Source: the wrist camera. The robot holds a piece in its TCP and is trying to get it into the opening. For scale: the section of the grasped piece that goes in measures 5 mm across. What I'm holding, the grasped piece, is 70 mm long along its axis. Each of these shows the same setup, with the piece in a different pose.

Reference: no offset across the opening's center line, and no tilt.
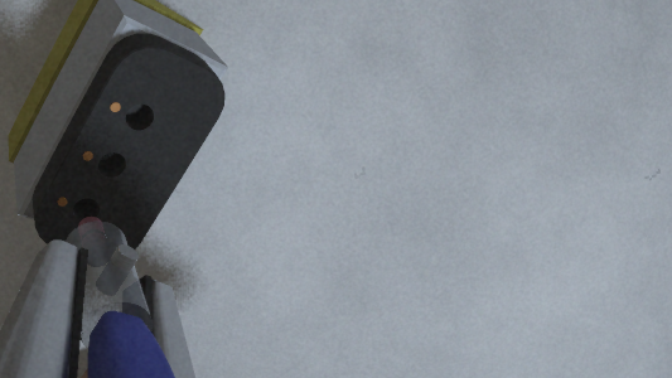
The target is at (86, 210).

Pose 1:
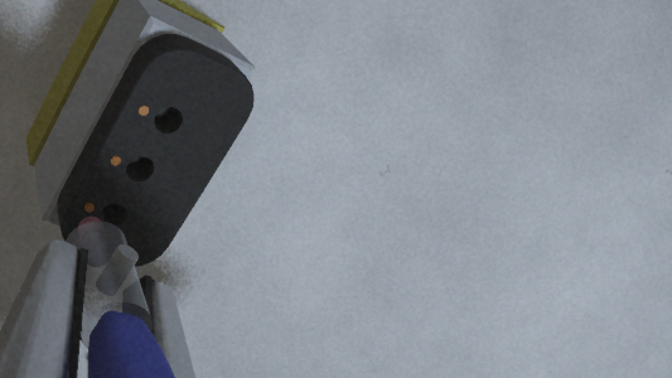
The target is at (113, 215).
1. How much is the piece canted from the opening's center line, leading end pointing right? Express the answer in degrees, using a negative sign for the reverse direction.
0
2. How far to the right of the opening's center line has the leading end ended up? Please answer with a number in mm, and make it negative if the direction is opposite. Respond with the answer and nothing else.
-5.3
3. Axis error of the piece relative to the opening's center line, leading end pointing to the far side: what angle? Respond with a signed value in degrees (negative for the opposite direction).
1
